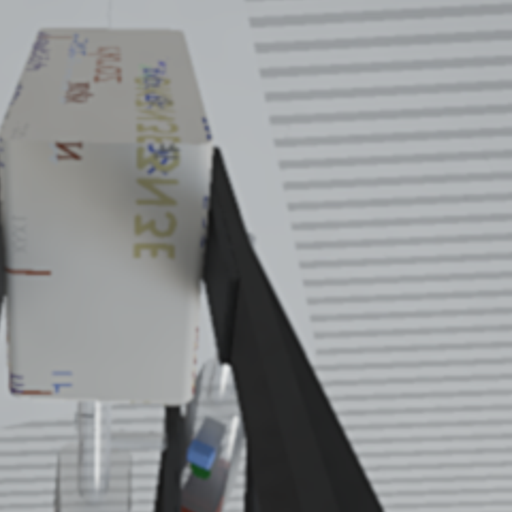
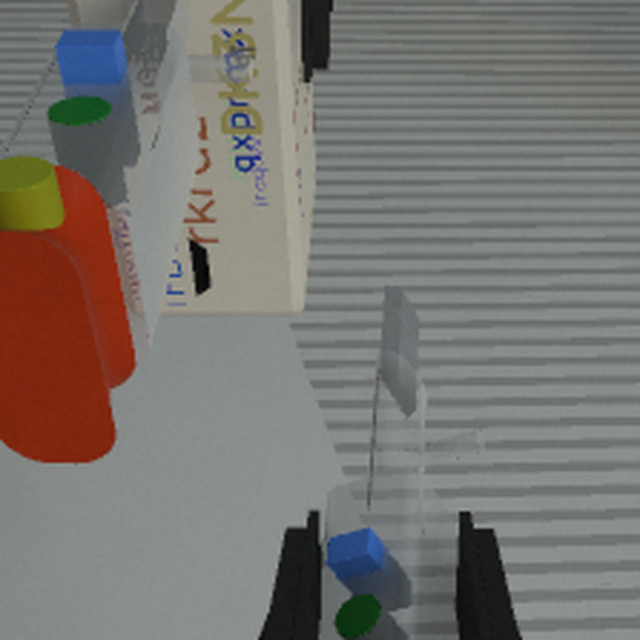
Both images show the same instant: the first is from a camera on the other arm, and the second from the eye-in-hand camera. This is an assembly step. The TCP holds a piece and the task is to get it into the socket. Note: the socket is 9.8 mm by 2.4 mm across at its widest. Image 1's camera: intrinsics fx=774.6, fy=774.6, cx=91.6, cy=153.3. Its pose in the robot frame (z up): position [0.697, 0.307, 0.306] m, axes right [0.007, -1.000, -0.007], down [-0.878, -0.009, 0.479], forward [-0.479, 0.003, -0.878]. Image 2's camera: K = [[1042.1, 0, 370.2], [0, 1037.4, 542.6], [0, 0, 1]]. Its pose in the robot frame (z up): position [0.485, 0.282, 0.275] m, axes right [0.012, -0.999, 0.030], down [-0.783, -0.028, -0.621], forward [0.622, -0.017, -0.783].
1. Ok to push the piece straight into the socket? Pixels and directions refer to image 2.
Not yet. Swing the piece's rear end 6 deg toward the viewer, pivoting on its leading end. Twist it 26 deg clockwise, as seen from its rear end. Shift the piece 29.7 mm to the left and 1.4 mm toward the viewer. Then push it straight in.
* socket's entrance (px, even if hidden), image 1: (101, 247)
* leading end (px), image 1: (247, 243)
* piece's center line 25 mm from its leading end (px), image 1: (231, 337)
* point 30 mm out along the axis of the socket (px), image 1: (99, 370)
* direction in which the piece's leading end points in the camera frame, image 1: [0.04, -0.87, -0.49]
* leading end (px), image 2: (404, 304)
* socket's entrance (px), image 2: (200, 268)
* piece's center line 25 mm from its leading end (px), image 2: (399, 428)
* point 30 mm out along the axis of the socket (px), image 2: (171, 399)
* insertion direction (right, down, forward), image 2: [0.01, -0.73, 0.69]
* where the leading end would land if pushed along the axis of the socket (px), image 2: (404, 299)
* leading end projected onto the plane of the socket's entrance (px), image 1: (247, 237)
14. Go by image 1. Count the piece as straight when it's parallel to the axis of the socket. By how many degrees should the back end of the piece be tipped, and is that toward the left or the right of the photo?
3°, toward the right.
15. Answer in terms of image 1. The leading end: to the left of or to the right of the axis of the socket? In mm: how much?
28.7 mm right
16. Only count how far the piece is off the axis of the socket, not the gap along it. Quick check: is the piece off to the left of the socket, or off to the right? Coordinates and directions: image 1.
It's off to the right.
